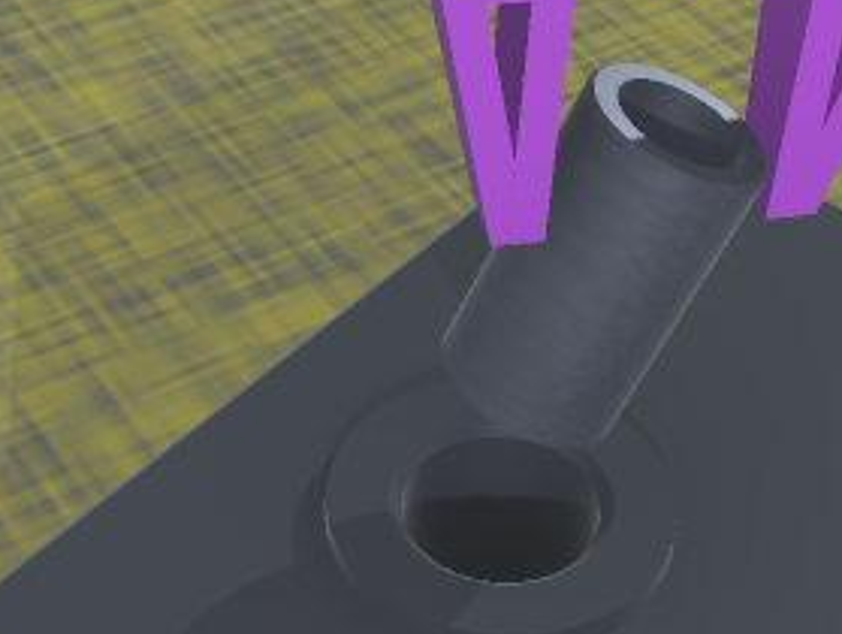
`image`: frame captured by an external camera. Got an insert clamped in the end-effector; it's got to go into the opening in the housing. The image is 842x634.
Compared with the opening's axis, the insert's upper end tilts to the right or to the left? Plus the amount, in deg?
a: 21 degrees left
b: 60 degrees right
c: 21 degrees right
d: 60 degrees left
c

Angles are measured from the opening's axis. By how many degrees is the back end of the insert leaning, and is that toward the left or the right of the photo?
21°, toward the right.

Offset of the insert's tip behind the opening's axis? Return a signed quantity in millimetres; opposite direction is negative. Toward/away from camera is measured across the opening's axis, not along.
4.5

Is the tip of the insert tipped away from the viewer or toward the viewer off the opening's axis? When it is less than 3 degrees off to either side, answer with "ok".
Toward

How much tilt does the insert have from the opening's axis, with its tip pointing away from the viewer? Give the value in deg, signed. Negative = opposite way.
-7
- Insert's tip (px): (528, 380)
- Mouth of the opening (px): (501, 498)
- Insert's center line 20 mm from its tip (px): (621, 222)
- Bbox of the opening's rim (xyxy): [402, 428, 601, 573]
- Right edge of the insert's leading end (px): (613, 415)
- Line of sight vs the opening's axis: 44 degrees
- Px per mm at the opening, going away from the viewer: 7.5
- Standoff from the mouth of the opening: 11.9 mm
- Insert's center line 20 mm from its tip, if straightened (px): (544, 218)
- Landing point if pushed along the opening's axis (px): (519, 467)
